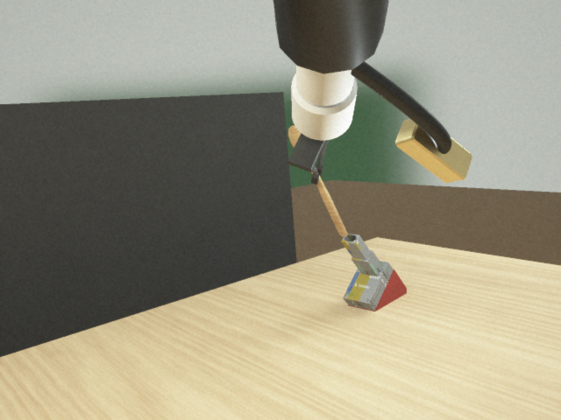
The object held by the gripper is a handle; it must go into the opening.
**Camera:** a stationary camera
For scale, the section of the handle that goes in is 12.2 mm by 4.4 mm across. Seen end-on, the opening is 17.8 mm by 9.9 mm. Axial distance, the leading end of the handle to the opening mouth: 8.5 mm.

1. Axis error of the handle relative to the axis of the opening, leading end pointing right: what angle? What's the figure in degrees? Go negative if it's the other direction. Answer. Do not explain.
-8
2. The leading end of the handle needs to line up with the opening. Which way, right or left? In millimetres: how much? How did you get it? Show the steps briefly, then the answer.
Leading end at [344, 235], opening at [350, 238]
Gap along the axis ≈ 8.5 mm
Pushed straight in, it lands at [347, 240]
Its miss has a component of 3.3 px left
Scale that way ≈ 0.8 px/mm
Offset = 3.3 / 0.8 = 4.1 mm
=> Right, 4.1 mm
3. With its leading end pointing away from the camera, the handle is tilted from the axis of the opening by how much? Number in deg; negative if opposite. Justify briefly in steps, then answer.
If it were straight, the handle would be seen about 47° from end-on
It's seen about 55° from end-on
Its rear end leans 55 - 47 = 8° away from the camera, so its leading end points toward the camera
=> -8
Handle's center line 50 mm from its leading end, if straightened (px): [326, 210]
